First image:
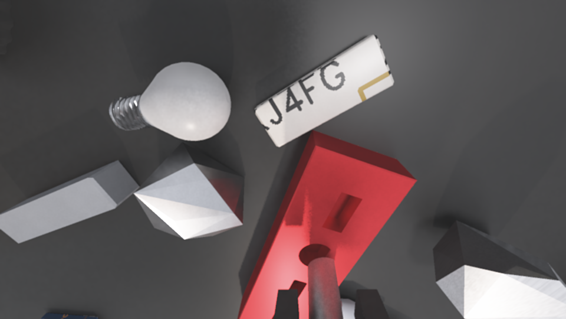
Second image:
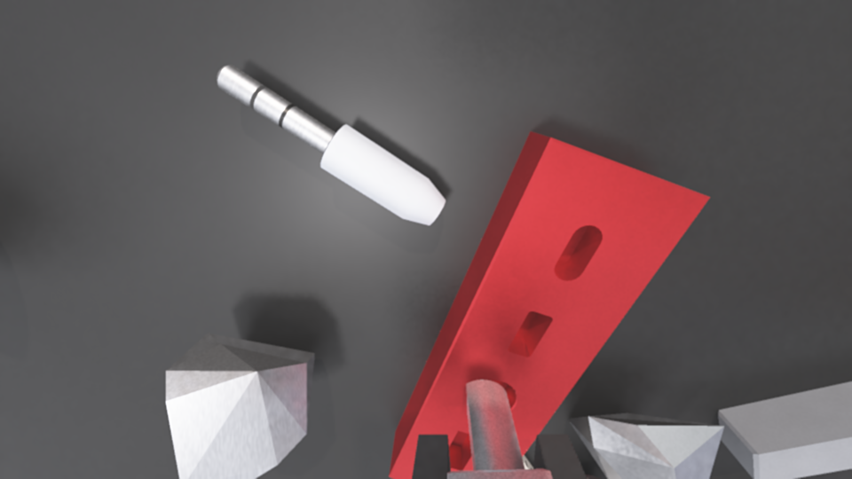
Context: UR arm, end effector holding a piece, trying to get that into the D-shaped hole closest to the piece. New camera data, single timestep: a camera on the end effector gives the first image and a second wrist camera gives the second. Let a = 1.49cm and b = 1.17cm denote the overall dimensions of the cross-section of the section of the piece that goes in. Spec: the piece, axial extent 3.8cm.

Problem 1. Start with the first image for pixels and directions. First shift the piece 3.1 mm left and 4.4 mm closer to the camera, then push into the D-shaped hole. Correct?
Not yet. Turn the piece 23.2° clockwise, as seen from its rear end. Then make that move, and guide it straight in.
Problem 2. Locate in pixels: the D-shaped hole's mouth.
[315, 256]
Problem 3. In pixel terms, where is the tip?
[324, 268]
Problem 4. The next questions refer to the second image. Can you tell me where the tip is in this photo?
[481, 397]
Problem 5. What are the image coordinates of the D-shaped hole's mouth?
[491, 399]
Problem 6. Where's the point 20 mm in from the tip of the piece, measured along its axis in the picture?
[492, 468]
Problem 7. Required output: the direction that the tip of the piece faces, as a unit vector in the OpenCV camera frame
[0.02, -0.40, 0.92]
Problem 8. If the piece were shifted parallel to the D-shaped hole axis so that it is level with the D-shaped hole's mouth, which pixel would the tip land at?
[480, 389]
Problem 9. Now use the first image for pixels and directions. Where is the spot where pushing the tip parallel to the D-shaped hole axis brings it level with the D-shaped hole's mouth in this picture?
[323, 262]
